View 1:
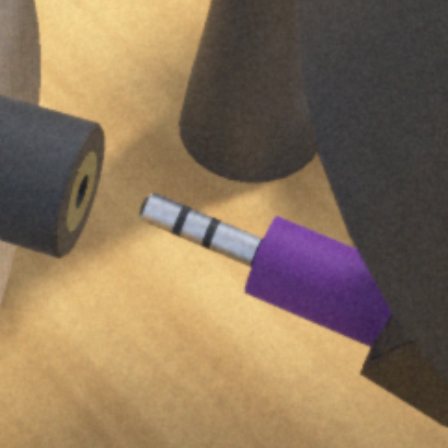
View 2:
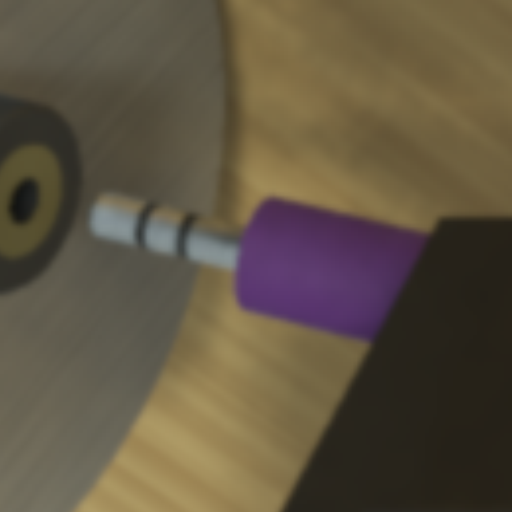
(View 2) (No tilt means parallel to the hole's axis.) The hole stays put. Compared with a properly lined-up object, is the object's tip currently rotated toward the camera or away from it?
The tip is rotated 7° toward the camera.
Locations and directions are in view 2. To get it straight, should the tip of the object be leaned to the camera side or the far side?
Lean it 7° to the far side.
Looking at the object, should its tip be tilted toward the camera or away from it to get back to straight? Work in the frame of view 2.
away
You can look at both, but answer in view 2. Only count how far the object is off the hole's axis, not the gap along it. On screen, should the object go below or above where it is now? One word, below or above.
below
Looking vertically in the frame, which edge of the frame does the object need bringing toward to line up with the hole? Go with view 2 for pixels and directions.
The bottom edge
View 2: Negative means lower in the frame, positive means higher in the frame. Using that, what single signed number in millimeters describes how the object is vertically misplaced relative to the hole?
+0.7 mm
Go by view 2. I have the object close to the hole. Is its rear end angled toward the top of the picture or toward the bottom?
Top
